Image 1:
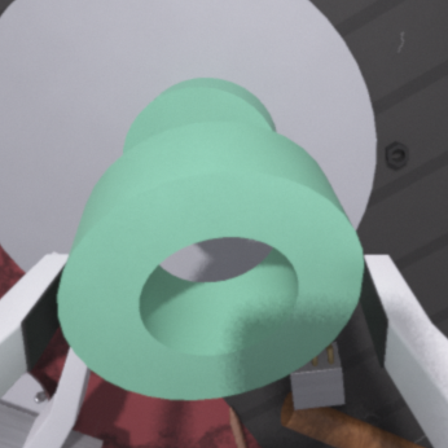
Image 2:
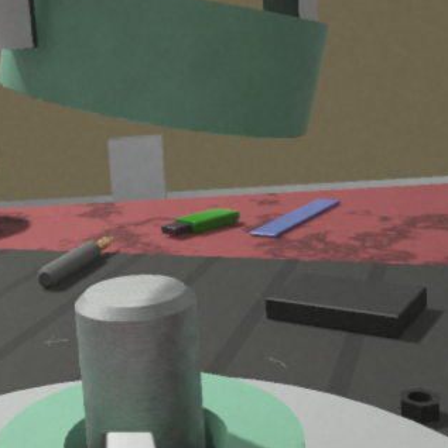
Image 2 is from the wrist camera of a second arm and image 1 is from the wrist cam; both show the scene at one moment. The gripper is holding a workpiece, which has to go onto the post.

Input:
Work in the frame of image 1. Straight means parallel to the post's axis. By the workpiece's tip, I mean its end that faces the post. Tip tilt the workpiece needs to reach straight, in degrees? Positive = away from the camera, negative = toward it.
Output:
+7°

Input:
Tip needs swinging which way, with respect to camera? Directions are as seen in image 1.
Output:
Away from the camera.

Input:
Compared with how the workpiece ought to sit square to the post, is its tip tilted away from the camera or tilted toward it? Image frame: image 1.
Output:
Toward it

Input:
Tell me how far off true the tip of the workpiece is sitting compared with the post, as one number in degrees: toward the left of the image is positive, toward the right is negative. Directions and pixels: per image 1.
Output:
12°

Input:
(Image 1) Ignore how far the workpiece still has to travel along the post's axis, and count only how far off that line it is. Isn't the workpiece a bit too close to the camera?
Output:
Yes

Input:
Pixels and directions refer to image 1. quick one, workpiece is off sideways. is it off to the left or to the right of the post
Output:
to the right

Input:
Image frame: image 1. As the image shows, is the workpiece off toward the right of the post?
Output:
Yes
